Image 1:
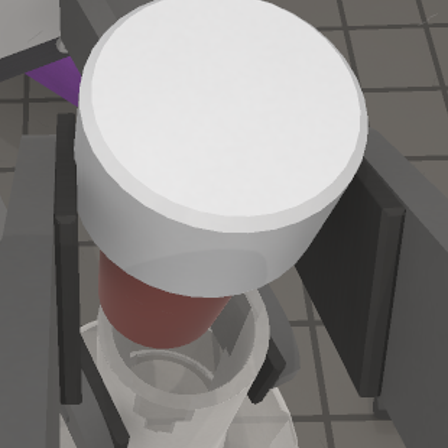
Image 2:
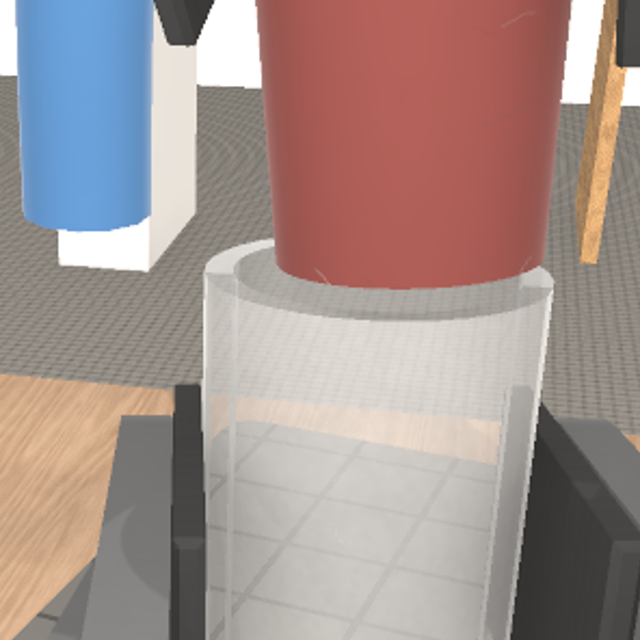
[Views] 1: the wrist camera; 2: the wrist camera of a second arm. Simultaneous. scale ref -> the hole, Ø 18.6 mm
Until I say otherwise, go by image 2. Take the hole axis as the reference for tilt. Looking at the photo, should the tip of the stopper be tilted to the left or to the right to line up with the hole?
To the left.
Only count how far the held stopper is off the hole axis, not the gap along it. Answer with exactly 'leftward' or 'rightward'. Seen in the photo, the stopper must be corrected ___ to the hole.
leftward
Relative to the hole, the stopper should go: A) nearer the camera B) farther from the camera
B
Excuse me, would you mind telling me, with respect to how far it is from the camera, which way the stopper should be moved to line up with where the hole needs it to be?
Farther from the camera
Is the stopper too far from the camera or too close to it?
Too close to the camera, by 4.6 mm.
